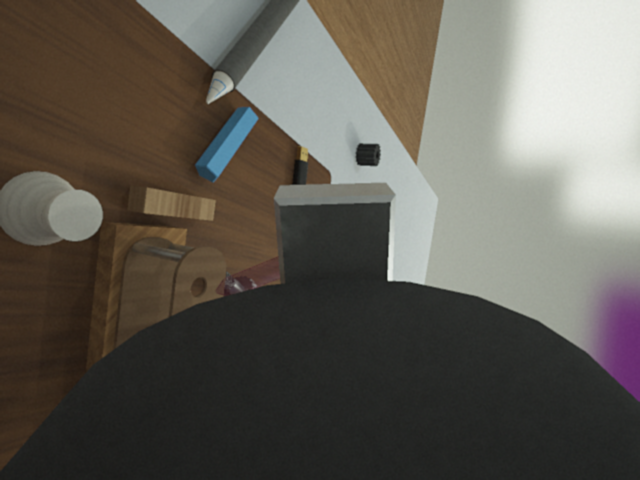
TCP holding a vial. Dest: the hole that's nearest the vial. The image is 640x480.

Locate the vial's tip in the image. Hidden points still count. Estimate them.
[217, 291]

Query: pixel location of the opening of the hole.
[199, 287]

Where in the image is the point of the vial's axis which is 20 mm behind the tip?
[247, 279]

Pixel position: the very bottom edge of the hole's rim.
[195, 296]

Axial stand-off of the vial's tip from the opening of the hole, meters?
0.012 m

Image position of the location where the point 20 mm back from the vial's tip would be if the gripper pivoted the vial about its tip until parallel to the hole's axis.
[252, 300]

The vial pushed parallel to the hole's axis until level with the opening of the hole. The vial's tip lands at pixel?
[197, 286]

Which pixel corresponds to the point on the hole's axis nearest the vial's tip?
[218, 292]

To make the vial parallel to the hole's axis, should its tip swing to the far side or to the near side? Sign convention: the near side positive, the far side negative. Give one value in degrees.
+15

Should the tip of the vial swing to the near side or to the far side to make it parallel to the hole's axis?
near side

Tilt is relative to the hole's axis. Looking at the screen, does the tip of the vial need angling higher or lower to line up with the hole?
Higher

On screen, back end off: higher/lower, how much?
Higher, 24°

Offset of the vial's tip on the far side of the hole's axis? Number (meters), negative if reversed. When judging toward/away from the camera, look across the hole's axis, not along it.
-0.001

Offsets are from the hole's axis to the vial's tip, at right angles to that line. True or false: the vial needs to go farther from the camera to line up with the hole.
True

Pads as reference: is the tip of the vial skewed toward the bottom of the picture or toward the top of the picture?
down
